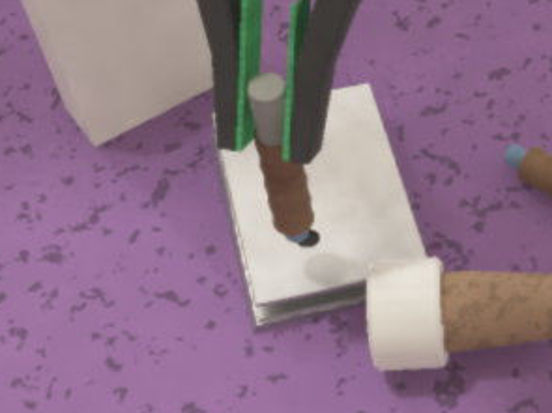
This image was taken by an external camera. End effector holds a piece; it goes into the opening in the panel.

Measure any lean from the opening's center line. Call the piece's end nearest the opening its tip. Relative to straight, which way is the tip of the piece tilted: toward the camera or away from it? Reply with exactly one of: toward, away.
away
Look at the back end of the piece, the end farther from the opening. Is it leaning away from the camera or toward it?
Toward it
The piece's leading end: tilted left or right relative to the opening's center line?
Right
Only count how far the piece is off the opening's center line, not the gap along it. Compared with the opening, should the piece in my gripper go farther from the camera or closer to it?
It should go farther from the camera.
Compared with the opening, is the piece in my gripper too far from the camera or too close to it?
It's too close to the camera.
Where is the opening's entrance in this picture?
(307, 238)
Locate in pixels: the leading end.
(296, 233)
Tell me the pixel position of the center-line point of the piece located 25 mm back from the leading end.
(283, 168)
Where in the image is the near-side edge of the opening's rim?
(308, 247)
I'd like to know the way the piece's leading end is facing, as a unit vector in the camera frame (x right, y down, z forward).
[0.01, 0.56, 0.83]
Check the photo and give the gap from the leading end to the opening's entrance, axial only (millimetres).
10.0
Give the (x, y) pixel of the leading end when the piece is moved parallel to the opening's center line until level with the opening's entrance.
(300, 260)
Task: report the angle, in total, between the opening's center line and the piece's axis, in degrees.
6
